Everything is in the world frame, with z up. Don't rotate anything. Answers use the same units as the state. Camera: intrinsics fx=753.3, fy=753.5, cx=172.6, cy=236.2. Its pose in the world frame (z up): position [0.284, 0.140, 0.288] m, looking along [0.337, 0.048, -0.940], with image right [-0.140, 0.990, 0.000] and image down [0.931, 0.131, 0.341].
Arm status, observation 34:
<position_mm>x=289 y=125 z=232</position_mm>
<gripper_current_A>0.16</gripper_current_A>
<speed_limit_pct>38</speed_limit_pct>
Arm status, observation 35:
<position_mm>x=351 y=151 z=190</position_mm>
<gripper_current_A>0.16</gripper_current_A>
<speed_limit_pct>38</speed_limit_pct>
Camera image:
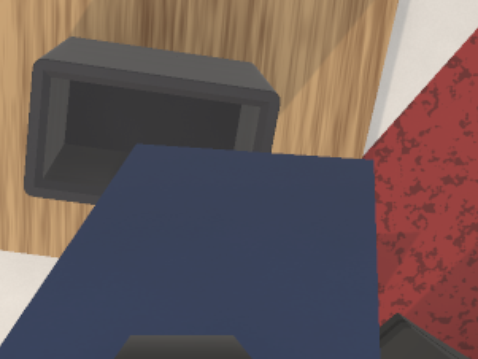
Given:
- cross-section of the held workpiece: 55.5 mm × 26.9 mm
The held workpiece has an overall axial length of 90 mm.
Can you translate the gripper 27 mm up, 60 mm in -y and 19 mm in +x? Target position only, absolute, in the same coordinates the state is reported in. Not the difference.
x=370 y=91 z=217
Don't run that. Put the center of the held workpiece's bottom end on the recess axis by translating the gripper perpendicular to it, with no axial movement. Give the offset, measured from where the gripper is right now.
x=-4 y=-26 z=0
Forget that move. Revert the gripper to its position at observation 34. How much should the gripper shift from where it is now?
x=-62 y=-26 z=42
